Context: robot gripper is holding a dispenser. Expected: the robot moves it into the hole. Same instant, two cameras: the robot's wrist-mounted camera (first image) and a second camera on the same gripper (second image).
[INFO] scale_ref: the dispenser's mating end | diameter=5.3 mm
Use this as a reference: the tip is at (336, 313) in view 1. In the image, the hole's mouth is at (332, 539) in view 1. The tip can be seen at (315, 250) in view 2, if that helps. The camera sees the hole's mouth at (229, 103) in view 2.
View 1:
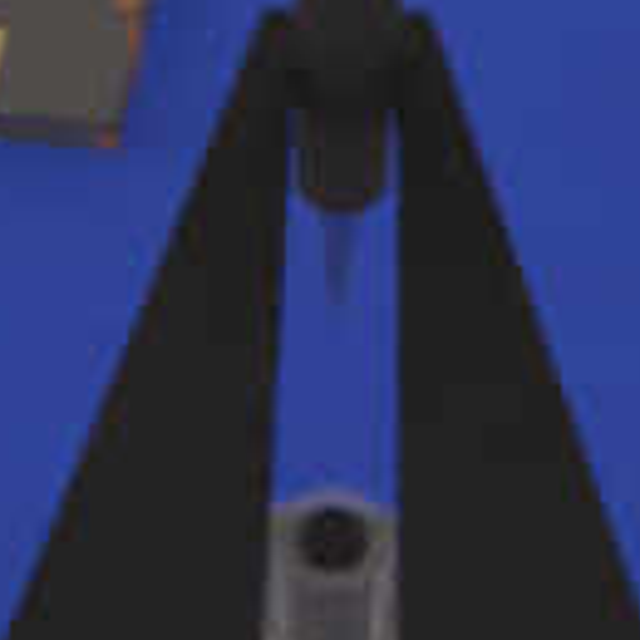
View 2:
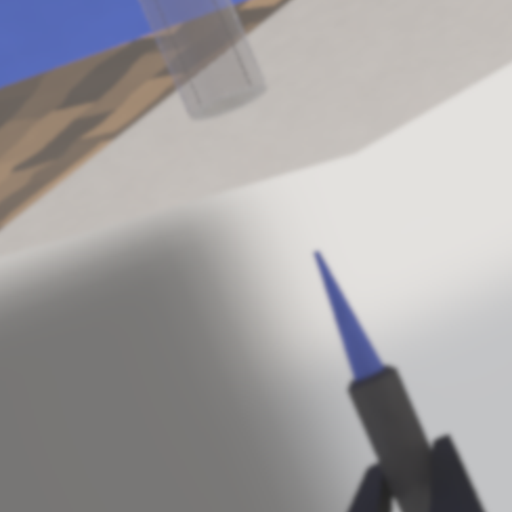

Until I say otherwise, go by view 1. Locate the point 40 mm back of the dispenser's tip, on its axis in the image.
(346, 46)
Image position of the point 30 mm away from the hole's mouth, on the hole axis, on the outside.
(336, 398)
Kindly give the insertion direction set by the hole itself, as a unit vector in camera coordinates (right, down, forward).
[0.02, 0.63, 0.78]
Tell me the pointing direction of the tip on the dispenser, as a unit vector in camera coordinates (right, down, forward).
[0.01, 0.67, 0.74]
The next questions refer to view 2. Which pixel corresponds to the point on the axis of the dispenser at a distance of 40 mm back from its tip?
(416, 482)
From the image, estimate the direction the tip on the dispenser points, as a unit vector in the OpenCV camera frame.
[-0.39, -0.92, -0.09]
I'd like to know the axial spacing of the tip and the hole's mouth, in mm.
23.7 mm
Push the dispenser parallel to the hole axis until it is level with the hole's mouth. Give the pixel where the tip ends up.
(255, 110)
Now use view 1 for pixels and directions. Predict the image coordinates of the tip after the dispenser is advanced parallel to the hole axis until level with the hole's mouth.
(333, 427)
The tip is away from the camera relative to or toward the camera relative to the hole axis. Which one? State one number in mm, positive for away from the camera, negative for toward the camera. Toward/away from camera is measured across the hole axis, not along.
13.1
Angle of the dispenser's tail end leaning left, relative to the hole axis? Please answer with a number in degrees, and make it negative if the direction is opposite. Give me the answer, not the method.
0
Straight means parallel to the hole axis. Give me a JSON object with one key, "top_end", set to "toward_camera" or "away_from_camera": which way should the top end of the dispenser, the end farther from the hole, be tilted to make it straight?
{"top_end": "toward_camera"}
